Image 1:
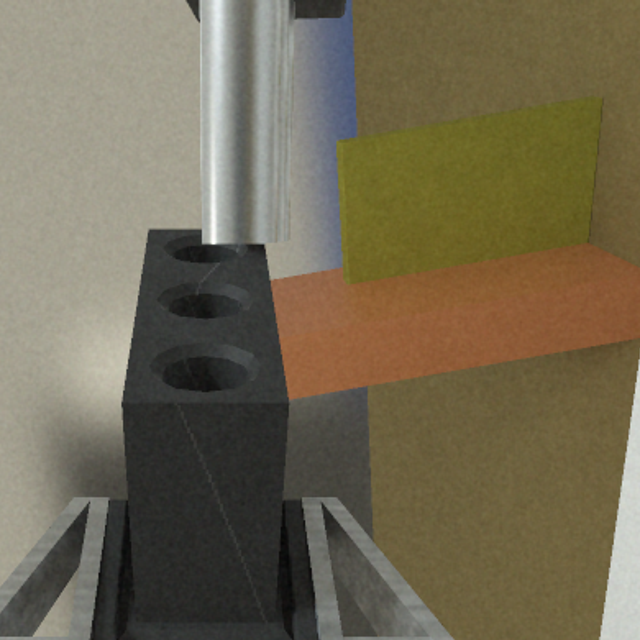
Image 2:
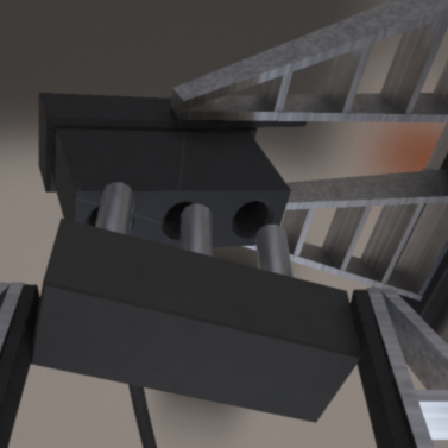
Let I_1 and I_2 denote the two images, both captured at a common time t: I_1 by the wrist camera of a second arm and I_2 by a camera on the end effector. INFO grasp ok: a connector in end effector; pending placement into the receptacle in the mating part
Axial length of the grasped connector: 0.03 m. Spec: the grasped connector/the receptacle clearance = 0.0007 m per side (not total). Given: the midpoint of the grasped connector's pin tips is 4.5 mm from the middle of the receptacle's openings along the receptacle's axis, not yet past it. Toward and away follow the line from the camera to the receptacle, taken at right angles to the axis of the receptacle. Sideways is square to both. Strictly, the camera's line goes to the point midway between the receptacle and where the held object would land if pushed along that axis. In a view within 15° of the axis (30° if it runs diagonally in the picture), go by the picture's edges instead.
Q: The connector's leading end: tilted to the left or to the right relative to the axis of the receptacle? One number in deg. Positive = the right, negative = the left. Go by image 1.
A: 1
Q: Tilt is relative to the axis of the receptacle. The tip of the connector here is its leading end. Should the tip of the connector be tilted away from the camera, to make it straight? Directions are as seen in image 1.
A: Yes
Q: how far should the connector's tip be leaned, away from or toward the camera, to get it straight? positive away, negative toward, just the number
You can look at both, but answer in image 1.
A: +18°
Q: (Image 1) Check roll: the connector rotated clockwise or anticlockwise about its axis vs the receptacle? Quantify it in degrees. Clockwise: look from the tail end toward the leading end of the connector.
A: 7° clockwise
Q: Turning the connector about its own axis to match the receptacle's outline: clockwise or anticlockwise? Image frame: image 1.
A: Anticlockwise
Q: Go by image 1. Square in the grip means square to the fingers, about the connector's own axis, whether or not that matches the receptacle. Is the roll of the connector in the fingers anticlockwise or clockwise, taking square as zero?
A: Clockwise
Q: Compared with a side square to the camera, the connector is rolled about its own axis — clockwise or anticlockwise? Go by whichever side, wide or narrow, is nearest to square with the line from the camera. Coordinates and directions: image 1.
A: Clockwise
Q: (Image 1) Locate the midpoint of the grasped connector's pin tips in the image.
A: (252, 241)
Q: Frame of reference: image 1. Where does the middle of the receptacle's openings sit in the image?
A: (205, 299)
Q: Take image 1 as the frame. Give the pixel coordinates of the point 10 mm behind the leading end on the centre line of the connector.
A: (254, 92)
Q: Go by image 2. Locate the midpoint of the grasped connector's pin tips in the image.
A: (196, 217)
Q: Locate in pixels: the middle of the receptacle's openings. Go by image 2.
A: (184, 220)
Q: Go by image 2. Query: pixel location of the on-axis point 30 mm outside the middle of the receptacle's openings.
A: (249, 353)
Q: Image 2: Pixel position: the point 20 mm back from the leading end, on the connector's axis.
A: (195, 303)
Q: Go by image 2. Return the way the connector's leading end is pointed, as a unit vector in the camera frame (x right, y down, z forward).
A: [0.01, -0.71, 0.70]
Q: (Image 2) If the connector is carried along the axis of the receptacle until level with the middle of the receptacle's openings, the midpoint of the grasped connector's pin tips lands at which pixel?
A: (188, 201)
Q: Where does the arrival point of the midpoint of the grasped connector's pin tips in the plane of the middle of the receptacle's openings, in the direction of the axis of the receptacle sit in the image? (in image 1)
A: (250, 299)
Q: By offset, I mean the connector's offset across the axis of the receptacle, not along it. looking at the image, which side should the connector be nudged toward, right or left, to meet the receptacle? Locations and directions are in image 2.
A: left
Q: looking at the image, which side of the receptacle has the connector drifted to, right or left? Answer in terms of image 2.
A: right
